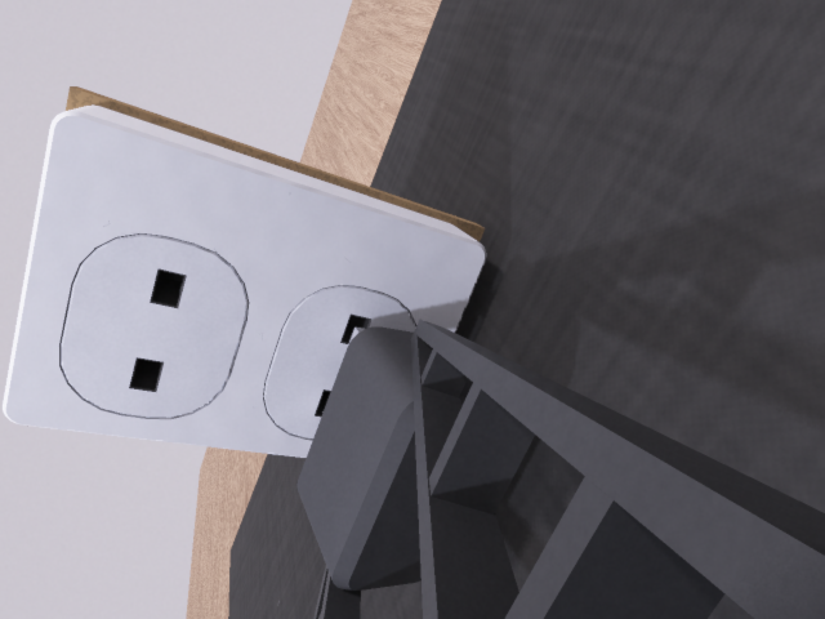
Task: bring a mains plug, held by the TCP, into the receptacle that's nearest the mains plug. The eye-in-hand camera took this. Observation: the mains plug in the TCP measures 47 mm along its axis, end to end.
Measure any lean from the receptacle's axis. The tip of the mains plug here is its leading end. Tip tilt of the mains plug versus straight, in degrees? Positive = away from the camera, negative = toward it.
-7°

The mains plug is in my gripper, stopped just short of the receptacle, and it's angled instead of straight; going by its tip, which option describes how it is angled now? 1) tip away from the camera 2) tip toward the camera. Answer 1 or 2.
2

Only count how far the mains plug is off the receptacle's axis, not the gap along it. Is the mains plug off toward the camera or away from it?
away

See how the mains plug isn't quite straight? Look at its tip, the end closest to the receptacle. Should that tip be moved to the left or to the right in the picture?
Right

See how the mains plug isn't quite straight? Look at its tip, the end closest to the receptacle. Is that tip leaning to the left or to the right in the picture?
Left

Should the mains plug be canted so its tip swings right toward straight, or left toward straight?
Right
